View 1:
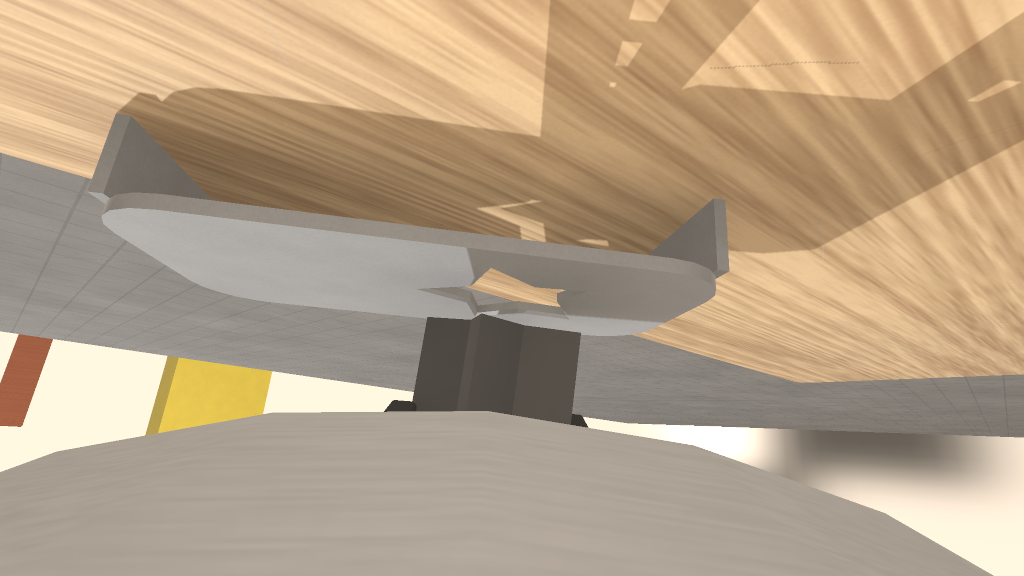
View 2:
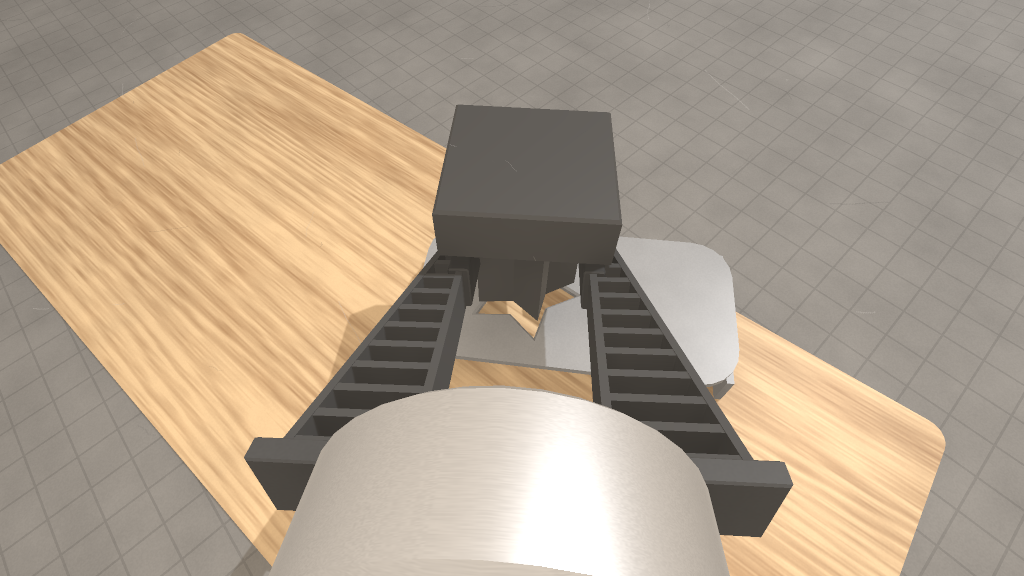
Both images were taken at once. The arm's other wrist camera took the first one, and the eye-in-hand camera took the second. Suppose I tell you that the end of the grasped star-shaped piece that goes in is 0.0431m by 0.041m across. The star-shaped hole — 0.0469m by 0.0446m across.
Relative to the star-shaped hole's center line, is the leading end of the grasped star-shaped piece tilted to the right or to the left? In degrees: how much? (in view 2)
4° left
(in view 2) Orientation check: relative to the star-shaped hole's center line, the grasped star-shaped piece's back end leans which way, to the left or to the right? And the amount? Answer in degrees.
4° right
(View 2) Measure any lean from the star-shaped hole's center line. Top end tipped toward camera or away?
away
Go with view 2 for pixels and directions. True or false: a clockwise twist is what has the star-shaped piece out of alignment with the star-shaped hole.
False
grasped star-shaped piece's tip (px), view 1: [507, 328]
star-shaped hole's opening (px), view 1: [510, 299]
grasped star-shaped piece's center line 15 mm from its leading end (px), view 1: [500, 382]
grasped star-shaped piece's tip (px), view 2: [523, 279]
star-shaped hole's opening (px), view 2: [523, 289]
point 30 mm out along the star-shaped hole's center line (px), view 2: [521, 251]
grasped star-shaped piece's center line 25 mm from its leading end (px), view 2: [525, 241]
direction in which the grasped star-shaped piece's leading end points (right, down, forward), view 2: [-0.02, 0.60, 0.80]
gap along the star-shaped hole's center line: 8 mm
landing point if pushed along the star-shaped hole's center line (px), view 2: [523, 289]
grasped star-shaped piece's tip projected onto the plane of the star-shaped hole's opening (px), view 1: [510, 299]
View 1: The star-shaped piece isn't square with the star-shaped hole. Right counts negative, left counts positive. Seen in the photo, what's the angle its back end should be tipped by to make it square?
-4°
